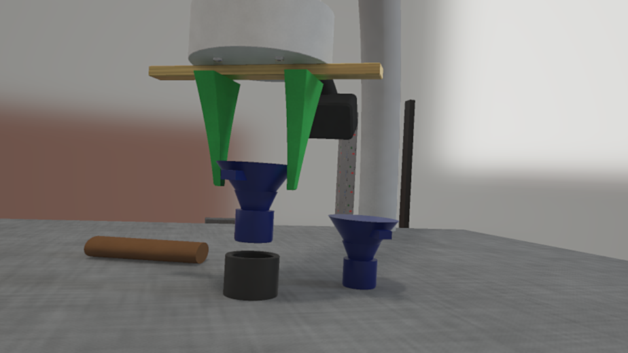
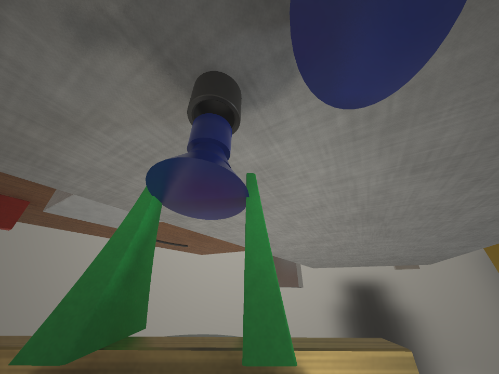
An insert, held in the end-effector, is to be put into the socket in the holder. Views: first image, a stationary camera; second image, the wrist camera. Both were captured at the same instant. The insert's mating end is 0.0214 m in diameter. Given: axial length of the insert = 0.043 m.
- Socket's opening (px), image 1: (252, 254)
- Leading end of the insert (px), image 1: (253, 240)
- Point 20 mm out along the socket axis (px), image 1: (254, 218)
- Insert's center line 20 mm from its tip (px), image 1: (255, 204)
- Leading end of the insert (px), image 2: (212, 128)
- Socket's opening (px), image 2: (214, 119)
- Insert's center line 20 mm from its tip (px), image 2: (208, 157)
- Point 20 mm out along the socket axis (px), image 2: (210, 145)
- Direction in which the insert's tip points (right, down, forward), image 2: [0.01, -0.87, 0.49]
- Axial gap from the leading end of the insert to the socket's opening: 7.6 mm
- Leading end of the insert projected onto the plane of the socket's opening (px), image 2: (214, 119)
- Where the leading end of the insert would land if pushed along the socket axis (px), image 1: (252, 254)
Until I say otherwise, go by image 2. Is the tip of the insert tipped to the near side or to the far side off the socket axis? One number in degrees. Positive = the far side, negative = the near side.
0
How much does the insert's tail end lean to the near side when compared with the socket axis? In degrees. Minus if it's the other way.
0
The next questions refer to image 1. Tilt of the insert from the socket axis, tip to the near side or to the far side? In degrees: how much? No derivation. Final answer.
0 deg
